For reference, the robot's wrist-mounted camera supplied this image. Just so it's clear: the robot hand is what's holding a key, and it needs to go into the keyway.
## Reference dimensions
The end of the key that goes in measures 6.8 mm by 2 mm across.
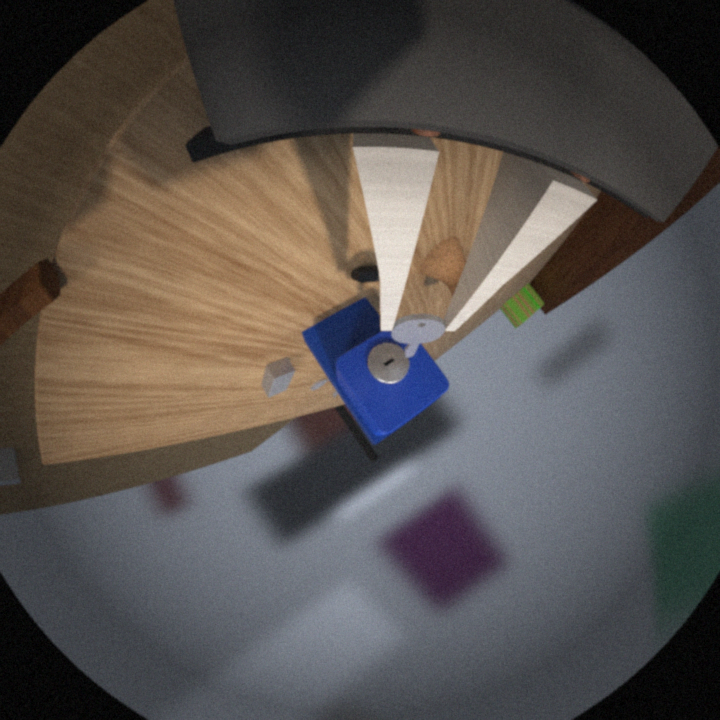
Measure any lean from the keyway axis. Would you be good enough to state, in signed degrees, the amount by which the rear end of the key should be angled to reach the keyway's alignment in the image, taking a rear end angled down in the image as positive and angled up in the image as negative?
+2.1°
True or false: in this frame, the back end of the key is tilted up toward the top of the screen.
True
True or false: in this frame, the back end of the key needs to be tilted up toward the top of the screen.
False
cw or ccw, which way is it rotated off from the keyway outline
cw
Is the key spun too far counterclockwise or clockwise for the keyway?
Clockwise
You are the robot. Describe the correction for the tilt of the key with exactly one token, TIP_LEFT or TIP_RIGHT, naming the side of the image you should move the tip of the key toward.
TIP_LEFT
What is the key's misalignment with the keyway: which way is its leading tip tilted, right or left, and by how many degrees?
Right, 4.7 degrees
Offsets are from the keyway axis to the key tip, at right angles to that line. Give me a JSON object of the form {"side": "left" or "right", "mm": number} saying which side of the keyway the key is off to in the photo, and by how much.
{"side": "right", "mm": 10}
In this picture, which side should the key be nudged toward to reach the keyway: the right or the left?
It should be nudged toward the left.
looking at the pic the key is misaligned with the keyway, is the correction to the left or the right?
to the left
